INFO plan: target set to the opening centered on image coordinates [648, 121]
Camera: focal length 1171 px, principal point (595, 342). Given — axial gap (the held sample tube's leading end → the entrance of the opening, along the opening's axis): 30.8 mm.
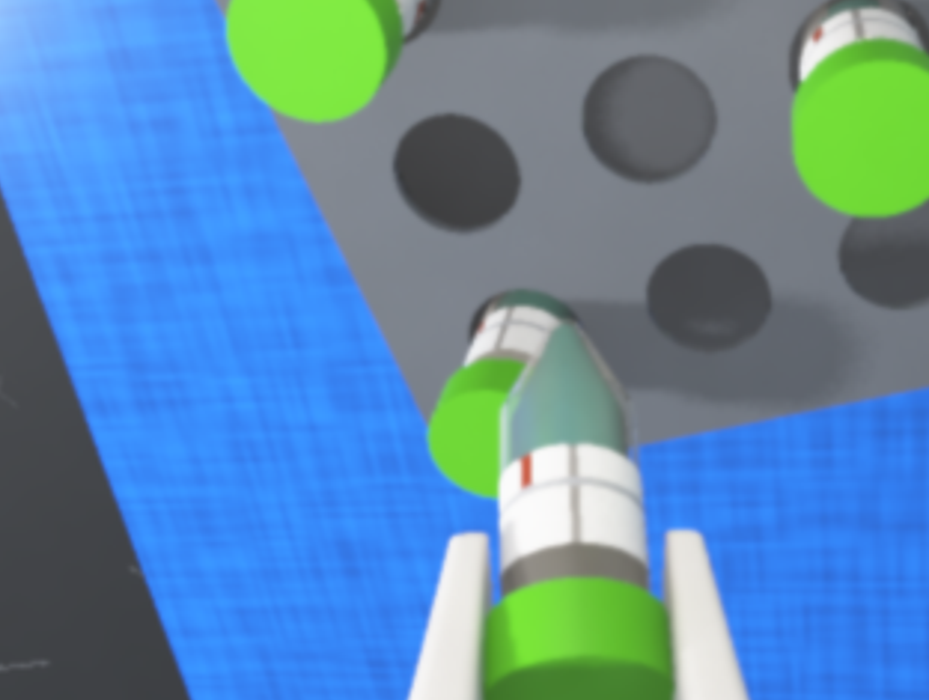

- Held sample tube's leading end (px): (564, 329)
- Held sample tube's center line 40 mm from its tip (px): (577, 624)
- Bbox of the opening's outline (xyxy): [581, 55, 716, 183]
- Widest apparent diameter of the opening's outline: 136 px
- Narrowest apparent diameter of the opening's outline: 128 px
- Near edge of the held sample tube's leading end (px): (567, 318)
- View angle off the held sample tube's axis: 47°
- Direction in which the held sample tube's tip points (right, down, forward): [-0.05, -0.74, 0.67]
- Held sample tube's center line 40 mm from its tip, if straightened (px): (502, 551)
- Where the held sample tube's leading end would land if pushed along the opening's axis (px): (595, 218)
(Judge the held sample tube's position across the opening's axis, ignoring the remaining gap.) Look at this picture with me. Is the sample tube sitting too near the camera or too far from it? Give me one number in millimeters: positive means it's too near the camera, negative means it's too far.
-16.4 mm
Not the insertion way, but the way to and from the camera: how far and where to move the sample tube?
16.4 mm closer to the camera
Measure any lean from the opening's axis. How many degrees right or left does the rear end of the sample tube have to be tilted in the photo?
13° left.
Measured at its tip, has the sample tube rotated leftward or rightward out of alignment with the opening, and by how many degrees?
Leftward, 13°
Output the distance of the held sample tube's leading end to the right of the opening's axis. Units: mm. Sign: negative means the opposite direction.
-3.9
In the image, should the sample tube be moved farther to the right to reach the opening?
Yes
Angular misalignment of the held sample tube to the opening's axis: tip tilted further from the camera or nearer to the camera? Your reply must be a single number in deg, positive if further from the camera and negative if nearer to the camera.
-13
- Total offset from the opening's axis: 16.8 mm
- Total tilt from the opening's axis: 18°
